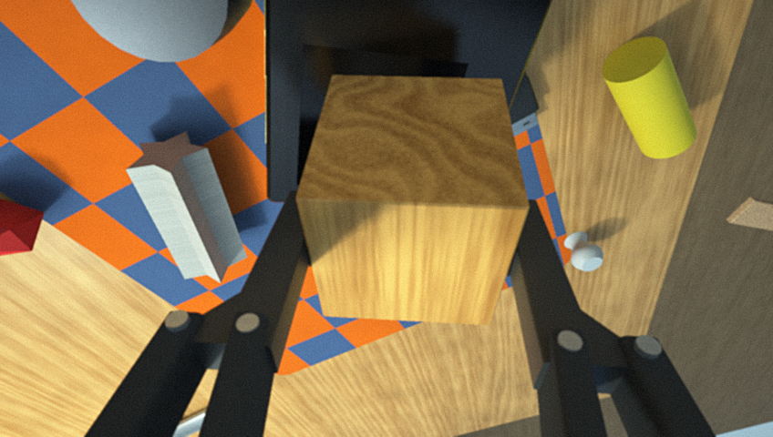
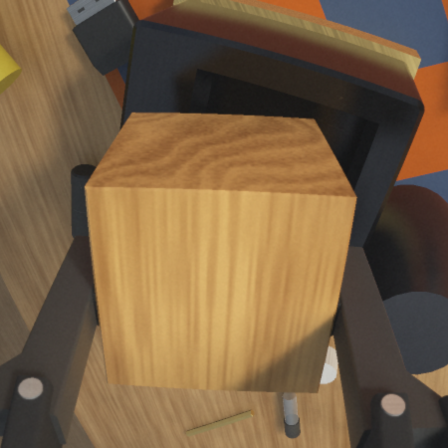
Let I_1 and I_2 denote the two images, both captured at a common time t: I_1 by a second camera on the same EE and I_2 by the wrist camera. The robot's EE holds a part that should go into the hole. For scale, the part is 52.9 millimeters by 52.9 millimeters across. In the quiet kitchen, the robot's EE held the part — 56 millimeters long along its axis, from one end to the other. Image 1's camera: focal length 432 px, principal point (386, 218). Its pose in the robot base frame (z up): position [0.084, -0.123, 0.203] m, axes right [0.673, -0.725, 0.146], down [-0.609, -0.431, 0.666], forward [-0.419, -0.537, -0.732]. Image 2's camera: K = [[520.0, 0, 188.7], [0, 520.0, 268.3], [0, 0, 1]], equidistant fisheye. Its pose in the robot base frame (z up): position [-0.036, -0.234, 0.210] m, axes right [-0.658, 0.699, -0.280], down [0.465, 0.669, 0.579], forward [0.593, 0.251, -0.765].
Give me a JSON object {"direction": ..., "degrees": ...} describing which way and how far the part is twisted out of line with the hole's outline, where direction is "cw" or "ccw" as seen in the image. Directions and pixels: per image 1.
{"direction": "ccw", "degrees": 11}
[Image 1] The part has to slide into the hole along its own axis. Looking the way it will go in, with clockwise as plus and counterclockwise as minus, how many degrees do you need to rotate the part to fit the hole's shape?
+11°
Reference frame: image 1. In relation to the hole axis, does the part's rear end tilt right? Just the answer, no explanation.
No
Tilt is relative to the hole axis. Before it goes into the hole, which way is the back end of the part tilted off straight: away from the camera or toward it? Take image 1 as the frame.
The back end is tilted 2° away from the camera.
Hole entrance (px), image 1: (376, 128)
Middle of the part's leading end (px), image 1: (413, 143)
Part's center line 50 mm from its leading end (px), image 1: (408, 253)
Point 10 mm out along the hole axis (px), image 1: (379, 142)
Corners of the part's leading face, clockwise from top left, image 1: (332, 74), (501, 78), (477, 199), (346, 194)
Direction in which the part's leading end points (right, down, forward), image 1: [0.07, -0.73, 0.68]
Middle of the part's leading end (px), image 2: (220, 196)
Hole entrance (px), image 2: (265, 175)
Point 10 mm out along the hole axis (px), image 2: (260, 188)
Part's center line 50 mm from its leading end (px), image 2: (216, 288)
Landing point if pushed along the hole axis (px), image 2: (231, 175)
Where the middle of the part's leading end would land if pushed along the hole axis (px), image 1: (405, 122)
